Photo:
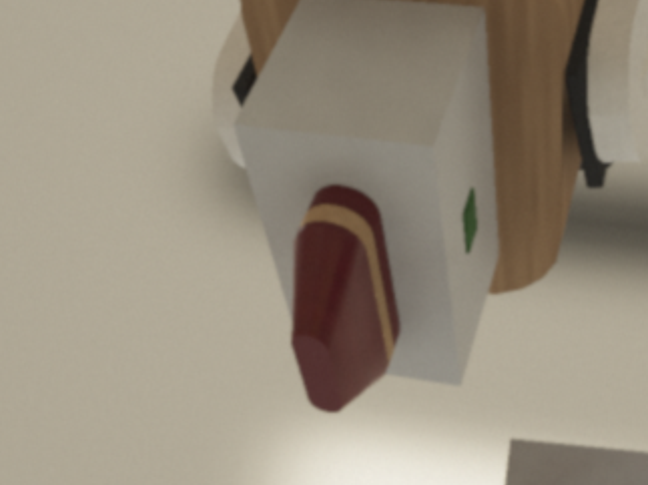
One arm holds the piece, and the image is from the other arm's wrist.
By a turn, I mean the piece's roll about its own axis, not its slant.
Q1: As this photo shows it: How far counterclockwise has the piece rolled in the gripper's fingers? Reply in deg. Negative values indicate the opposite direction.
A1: -10
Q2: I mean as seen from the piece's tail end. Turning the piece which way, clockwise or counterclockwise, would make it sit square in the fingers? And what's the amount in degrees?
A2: 10° clockwise
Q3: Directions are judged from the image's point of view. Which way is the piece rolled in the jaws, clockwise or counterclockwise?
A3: Clockwise
